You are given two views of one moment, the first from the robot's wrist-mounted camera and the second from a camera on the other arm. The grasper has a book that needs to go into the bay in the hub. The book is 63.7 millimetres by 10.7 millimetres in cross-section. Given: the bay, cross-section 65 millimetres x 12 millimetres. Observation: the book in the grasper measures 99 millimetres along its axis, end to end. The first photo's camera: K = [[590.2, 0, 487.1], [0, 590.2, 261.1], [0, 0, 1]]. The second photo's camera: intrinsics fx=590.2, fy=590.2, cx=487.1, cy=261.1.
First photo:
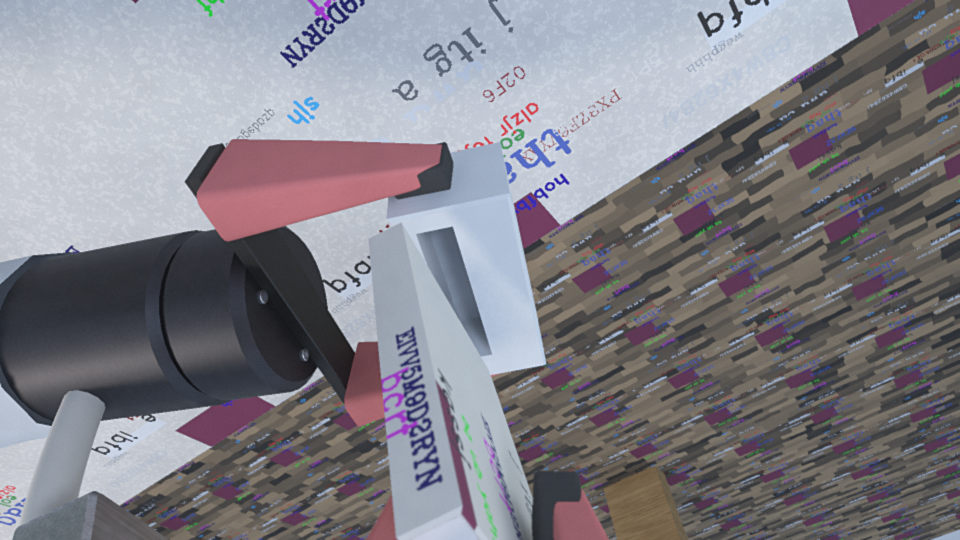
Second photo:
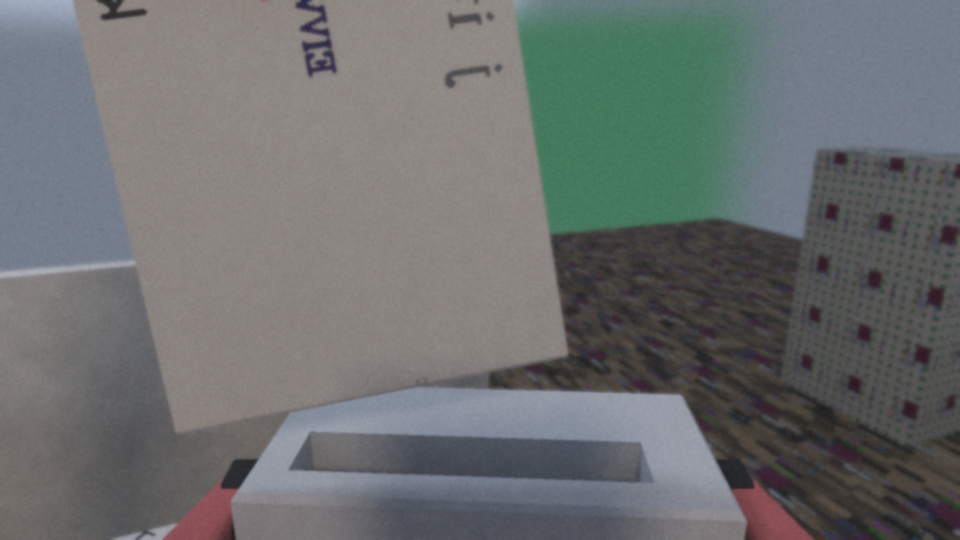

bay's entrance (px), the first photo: [457, 300]
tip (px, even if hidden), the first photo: [433, 309]
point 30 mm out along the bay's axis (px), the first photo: [461, 368]
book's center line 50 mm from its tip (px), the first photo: [461, 421]
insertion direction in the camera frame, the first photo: [-0.08, -0.66, 0.75]
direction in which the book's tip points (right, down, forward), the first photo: [-0.21, -0.47, 0.85]
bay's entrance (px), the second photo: [471, 455]
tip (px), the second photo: [381, 386]
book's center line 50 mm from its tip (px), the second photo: [323, 90]
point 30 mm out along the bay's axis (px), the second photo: [470, 306]
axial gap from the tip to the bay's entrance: 17.0 mm
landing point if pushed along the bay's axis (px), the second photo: [385, 469]
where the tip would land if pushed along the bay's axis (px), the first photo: [433, 272]
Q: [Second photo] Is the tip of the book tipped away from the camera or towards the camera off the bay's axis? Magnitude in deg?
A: towards, 12 degrees
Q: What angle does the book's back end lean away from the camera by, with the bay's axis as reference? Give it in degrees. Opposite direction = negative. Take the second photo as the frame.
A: 12
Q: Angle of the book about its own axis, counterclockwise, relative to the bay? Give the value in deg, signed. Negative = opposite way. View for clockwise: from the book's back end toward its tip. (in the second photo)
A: 10
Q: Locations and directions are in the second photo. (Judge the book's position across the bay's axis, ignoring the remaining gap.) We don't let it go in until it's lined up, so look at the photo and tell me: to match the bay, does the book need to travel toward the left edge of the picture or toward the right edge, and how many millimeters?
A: Toward the right edge, 15.6 mm
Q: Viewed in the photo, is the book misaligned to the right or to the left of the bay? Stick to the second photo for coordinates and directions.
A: Left
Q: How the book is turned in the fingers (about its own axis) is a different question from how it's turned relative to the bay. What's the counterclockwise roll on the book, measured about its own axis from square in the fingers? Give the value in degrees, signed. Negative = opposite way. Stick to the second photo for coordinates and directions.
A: 24
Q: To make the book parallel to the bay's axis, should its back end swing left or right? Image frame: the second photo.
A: right
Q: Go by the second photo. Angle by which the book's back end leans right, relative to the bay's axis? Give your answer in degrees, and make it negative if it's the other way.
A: -9
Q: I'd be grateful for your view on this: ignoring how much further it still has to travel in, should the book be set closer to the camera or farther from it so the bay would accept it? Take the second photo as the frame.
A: farther
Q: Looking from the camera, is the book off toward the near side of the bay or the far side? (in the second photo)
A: Near side
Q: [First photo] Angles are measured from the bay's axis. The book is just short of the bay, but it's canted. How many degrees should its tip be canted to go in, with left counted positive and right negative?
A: -8°
